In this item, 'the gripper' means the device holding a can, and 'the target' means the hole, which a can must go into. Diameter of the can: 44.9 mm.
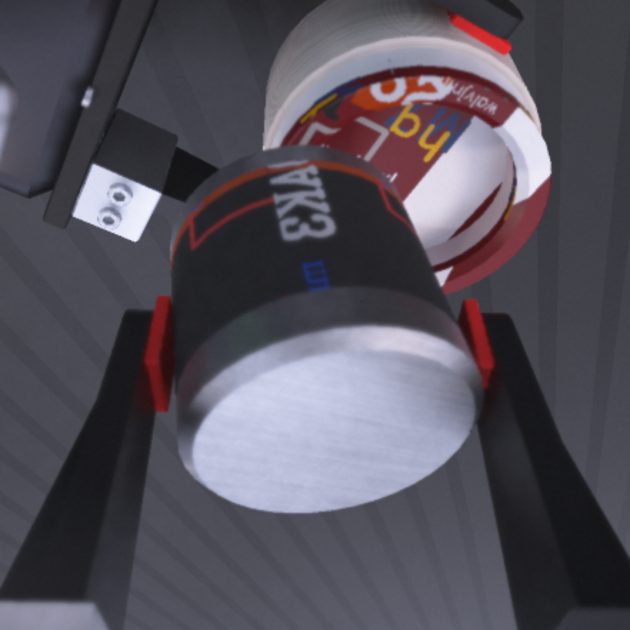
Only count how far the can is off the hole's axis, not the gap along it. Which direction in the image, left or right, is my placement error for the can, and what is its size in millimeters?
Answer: Left, 24.0 mm
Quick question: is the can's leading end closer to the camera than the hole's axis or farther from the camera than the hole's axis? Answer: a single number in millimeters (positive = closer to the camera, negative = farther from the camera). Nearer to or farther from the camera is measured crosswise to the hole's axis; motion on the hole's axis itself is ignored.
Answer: 6.8
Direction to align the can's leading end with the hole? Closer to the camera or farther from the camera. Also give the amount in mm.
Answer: 6.8 mm farther
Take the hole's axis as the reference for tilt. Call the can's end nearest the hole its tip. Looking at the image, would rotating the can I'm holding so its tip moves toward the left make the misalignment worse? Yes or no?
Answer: Yes
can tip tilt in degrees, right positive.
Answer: -9
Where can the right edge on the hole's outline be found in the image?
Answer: [518, 195]
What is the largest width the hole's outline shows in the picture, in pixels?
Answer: 224
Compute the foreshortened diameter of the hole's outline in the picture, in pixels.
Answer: 172
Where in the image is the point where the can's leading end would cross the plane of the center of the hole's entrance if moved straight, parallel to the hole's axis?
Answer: [289, 194]
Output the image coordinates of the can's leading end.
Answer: [288, 240]
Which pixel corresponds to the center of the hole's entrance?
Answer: [406, 207]
